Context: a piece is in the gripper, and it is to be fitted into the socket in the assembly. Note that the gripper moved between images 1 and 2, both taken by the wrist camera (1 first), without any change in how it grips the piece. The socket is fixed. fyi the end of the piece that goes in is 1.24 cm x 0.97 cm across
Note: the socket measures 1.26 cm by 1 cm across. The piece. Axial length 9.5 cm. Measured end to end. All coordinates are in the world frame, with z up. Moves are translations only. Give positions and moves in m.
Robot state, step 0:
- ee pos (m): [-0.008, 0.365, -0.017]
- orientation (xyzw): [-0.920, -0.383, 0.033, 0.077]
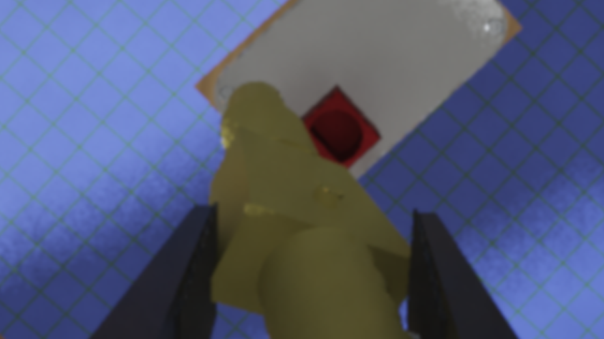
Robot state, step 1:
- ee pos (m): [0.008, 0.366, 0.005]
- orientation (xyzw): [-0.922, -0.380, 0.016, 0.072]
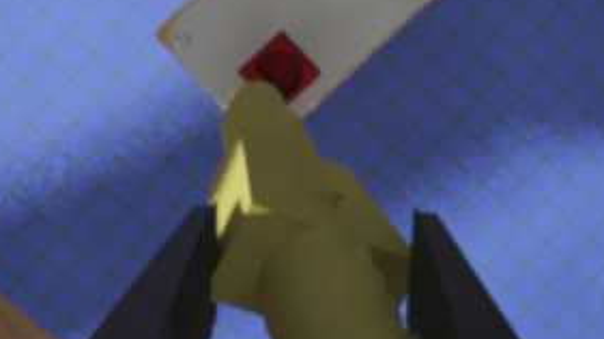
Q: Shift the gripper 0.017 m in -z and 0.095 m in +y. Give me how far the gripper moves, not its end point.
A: [0.000, 0.095, -0.017]
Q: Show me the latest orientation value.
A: [-0.922, -0.380, 0.016, 0.072]
